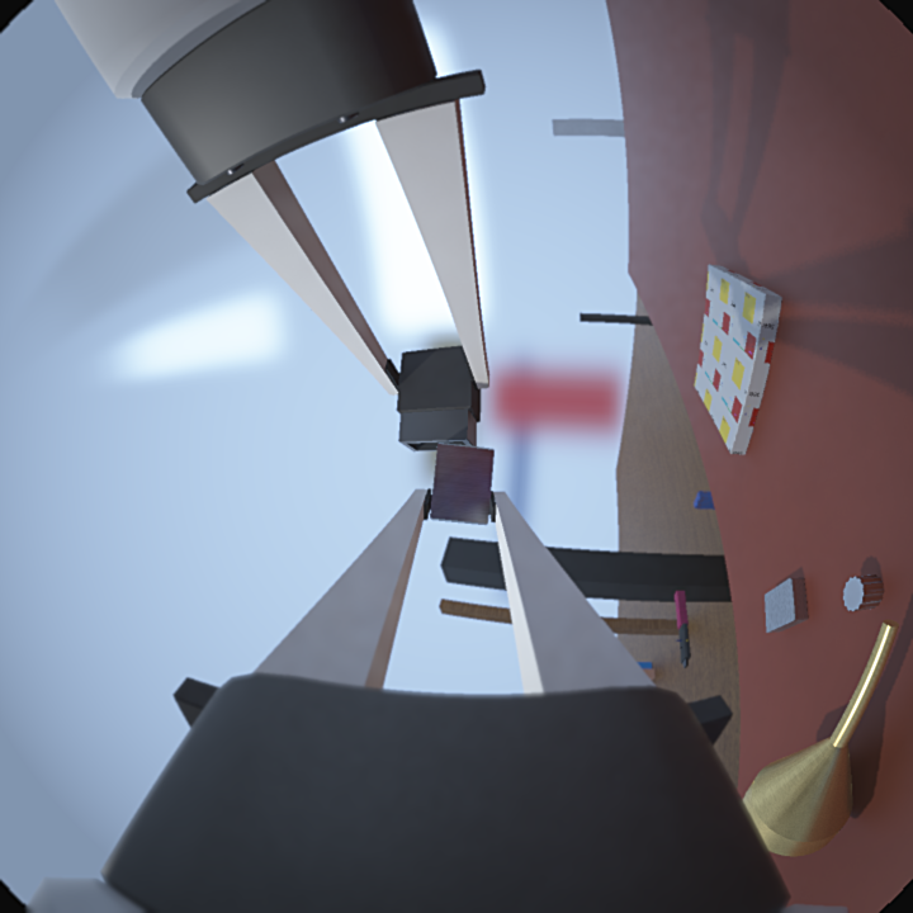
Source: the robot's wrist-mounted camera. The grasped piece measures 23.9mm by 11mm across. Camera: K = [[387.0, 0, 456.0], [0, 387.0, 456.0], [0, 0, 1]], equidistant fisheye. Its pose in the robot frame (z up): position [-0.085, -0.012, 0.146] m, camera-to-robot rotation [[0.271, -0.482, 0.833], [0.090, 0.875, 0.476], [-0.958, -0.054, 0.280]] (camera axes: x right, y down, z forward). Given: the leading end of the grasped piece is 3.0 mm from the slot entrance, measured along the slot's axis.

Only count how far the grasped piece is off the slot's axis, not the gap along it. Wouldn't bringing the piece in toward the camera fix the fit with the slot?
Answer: No

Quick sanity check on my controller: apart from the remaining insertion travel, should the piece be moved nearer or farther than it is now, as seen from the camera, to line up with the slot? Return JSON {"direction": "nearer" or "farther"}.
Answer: {"direction": "farther"}

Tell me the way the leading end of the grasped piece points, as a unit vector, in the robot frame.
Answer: [0.64, -0.77, 0.01]

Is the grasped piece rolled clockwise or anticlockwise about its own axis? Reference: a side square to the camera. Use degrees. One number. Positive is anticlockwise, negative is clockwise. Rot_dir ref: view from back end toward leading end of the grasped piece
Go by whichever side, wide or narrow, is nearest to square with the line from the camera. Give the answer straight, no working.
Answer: -4

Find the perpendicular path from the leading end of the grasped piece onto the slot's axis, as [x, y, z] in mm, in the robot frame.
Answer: [4.8, 5.9, 14.7]

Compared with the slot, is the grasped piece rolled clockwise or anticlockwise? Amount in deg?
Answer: 19 degrees clockwise

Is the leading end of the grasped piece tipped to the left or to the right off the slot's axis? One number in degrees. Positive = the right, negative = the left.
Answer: 4

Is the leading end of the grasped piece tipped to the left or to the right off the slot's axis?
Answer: Right

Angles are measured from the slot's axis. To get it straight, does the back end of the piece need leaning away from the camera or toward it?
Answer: Toward the camera

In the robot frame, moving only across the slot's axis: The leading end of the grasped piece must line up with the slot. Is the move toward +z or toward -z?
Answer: +z

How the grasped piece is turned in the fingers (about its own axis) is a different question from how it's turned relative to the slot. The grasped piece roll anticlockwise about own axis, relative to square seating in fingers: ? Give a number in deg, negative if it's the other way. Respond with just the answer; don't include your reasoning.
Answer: -5
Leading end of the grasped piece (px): x=465, y=447
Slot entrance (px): x=438, y=446
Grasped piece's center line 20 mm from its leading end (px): x=460, y=493
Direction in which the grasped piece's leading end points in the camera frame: [0.10, -0.98, 0.16]
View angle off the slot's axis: 76 degrees
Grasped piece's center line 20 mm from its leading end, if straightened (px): x=463, y=493
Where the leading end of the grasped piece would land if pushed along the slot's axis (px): x=465, y=440
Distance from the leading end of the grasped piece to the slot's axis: 17 mm
